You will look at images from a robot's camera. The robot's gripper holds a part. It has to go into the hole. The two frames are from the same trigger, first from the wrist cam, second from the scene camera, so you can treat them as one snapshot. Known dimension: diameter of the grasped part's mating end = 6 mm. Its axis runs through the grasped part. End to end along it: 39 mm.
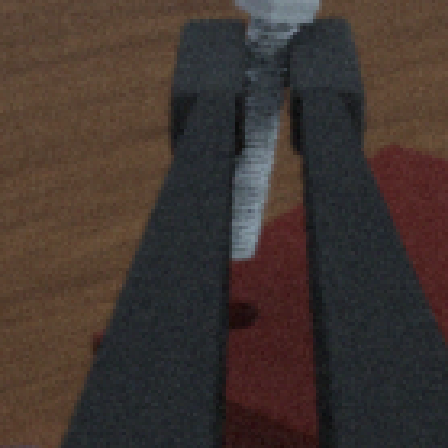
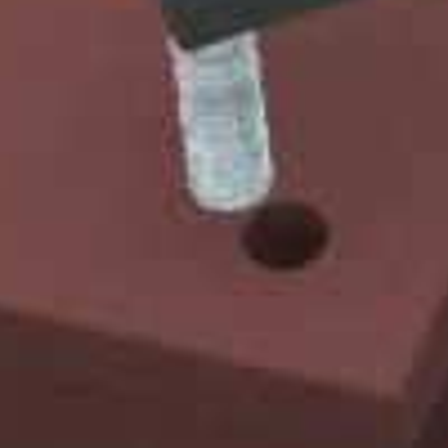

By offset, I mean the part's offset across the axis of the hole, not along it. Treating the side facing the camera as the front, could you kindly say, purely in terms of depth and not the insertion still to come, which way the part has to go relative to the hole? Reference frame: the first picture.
Toward the front
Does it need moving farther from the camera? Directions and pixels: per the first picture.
No.
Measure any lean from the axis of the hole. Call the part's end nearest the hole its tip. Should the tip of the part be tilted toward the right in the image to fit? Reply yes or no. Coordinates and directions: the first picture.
yes
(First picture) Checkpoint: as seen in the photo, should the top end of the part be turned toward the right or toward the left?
left
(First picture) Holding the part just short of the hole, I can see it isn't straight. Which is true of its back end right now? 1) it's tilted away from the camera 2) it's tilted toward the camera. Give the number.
2
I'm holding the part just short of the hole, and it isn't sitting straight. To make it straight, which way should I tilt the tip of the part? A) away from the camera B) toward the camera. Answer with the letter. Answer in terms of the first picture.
B
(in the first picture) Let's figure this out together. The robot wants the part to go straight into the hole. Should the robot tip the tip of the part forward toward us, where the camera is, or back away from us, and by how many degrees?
Forward toward us, 5 degrees.
